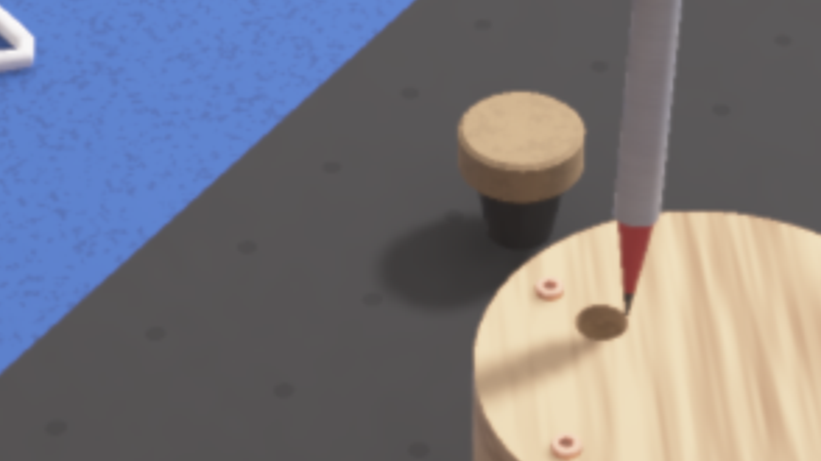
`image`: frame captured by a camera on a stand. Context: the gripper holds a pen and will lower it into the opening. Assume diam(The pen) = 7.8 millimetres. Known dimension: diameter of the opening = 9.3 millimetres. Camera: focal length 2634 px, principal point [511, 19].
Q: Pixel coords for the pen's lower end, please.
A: [626, 314]

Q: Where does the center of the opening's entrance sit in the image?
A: [601, 322]

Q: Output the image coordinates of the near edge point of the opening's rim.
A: [600, 340]

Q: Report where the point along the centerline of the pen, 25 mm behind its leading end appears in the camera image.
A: [639, 182]

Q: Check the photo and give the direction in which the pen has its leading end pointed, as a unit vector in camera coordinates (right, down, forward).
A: [-0.07, 0.93, 0.37]

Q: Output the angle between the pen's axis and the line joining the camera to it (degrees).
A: 62.2

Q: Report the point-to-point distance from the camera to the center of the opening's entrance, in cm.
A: 45.6 cm

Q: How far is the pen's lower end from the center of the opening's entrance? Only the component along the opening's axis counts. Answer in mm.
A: 3 mm

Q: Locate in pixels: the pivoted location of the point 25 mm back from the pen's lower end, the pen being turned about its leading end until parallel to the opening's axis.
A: [631, 201]

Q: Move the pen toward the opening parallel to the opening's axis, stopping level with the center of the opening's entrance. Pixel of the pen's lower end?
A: [626, 326]

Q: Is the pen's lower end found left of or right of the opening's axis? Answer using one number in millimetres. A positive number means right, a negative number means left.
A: 4

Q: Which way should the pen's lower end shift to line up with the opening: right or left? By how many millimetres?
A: 4 mm left

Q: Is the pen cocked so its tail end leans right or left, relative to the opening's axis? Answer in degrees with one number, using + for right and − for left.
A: 2.7

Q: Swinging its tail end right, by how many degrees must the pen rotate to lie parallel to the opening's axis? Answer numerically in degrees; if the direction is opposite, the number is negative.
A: -2.7

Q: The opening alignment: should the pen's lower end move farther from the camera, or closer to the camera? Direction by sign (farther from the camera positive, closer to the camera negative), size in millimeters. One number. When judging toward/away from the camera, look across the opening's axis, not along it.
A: 1

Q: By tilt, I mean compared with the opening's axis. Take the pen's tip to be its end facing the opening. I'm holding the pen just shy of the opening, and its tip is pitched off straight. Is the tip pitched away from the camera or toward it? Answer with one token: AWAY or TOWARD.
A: TOWARD

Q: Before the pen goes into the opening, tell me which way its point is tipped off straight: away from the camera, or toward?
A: Toward
